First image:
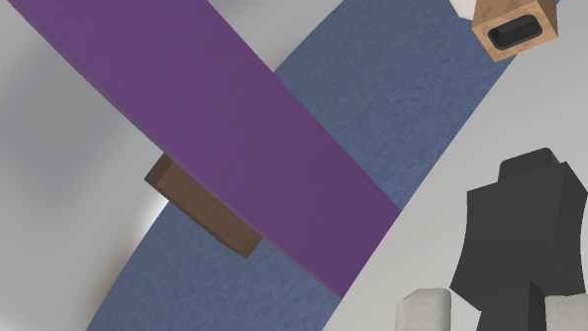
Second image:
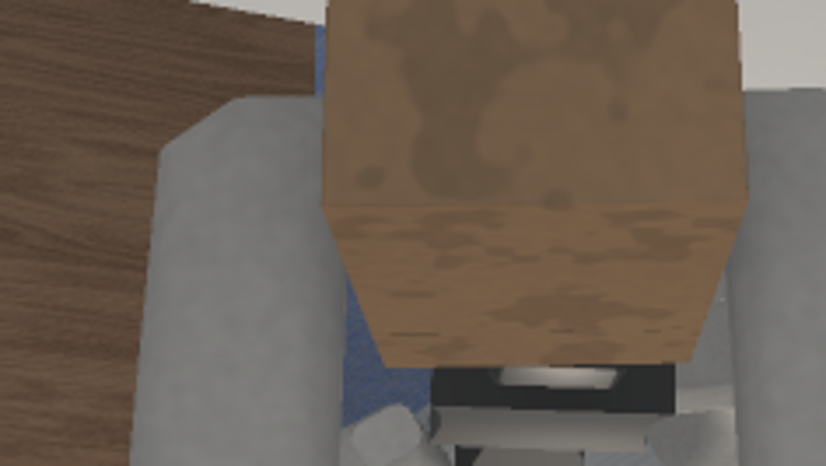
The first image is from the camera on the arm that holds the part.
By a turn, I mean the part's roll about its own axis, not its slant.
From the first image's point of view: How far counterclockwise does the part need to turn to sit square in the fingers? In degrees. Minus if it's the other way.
-31
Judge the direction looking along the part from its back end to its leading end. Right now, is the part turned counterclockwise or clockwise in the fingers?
Counterclockwise
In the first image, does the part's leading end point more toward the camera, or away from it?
Away
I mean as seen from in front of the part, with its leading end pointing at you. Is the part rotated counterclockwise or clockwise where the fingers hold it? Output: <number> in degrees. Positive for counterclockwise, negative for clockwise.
-31
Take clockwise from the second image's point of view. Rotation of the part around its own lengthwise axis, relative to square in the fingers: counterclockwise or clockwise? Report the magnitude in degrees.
31° clockwise
